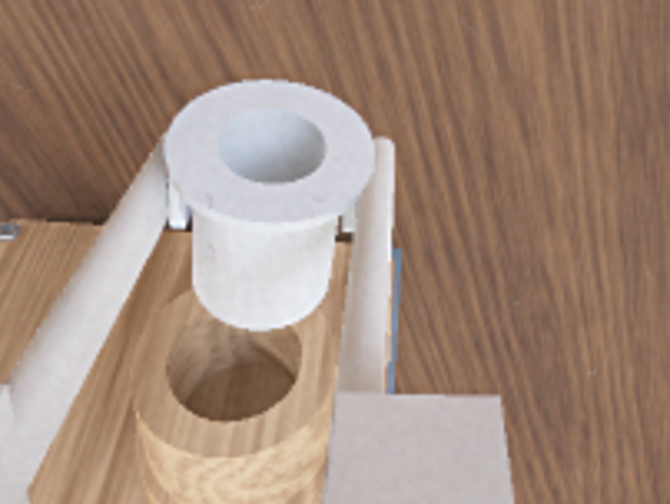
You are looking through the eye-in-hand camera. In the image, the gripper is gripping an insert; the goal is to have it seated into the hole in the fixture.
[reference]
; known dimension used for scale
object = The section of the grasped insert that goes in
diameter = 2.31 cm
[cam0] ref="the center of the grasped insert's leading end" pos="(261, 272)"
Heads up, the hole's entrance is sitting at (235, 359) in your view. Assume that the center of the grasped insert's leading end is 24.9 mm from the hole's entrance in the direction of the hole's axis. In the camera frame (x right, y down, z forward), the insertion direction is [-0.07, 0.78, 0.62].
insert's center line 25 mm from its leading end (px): (270, 167)
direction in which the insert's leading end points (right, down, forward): [-0.16, 0.78, 0.60]
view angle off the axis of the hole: 33°
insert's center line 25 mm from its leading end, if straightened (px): (254, 169)
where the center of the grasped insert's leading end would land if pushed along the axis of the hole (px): (267, 355)
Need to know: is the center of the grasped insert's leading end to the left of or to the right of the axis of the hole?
right
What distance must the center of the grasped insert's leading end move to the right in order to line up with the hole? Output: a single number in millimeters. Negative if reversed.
-6.0
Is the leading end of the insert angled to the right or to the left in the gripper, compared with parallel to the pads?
left
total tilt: 5°
